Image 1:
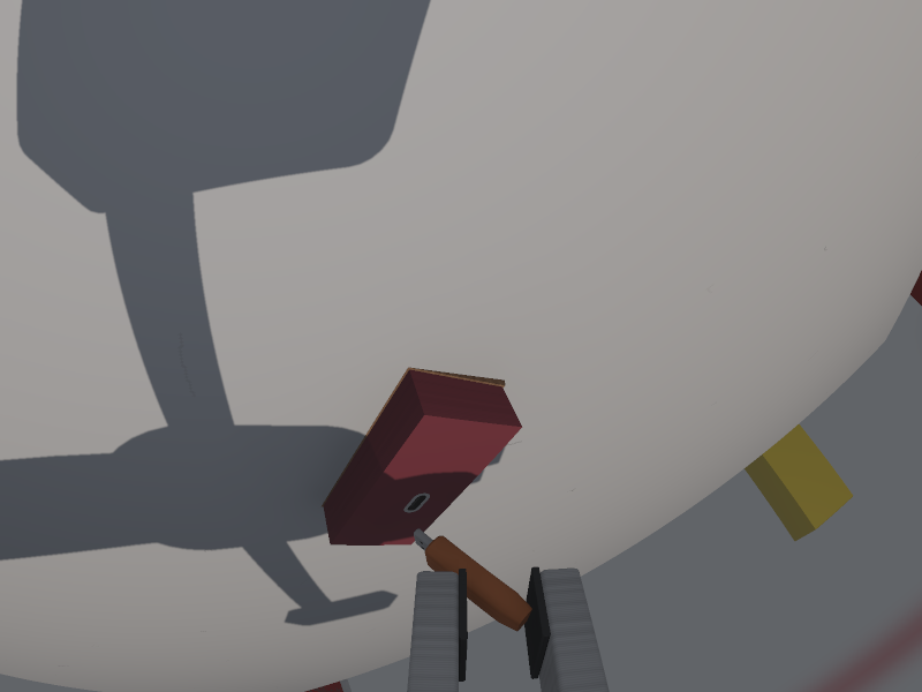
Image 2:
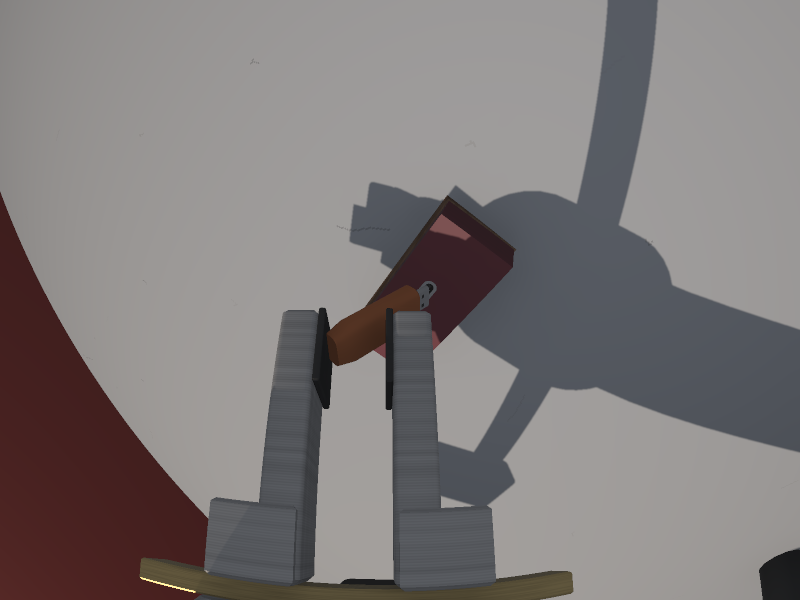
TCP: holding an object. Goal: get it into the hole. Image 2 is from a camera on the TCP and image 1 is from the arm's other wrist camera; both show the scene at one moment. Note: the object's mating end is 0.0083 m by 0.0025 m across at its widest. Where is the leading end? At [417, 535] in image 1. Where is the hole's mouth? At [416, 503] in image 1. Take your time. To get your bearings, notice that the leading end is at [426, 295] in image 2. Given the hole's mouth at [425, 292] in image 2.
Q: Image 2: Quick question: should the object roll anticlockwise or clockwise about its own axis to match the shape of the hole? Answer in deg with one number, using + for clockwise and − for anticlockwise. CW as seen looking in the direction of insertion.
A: +31

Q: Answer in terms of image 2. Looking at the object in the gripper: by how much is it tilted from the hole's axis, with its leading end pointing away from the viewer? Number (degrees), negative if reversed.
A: -14

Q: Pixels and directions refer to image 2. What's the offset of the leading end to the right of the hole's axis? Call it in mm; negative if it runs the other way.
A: +1.0

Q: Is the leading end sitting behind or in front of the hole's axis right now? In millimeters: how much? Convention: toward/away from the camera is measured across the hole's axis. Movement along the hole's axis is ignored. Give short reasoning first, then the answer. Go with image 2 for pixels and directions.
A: Image 2: leading end at [426, 295], hole at [425, 292]
Image 1: leading end at [417, 535], hole at [416, 503]
Let g be the gap along the axis, d the offset away from image 2's camera, and s the offset to the right in image 2
s ≈ 1.0 mm
In image 2 it looks 0.6 mm out along the axis: 0.54 g + 0.84 d - 0.01 s = 0.6
In image 1 it looks 9.4 mm out along the axis: 0.89 g - 0.42 d - 0.16 s = 9.4
Solving: g = 8.5 mm, d = -4.7 mm
Answer: In front, 4.7 mm

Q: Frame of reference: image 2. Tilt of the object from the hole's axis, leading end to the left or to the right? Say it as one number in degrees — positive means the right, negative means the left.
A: +28

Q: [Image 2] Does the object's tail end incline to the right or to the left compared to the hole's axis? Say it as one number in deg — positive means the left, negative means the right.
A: +28
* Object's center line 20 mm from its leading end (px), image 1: [468, 577]
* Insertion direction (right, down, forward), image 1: [-0.30, -0.66, 0.69]
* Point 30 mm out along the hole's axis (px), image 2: [402, 341]
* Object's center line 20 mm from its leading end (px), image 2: [383, 321]
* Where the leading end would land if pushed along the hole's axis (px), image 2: [432, 283]
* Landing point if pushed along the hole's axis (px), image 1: [409, 511]
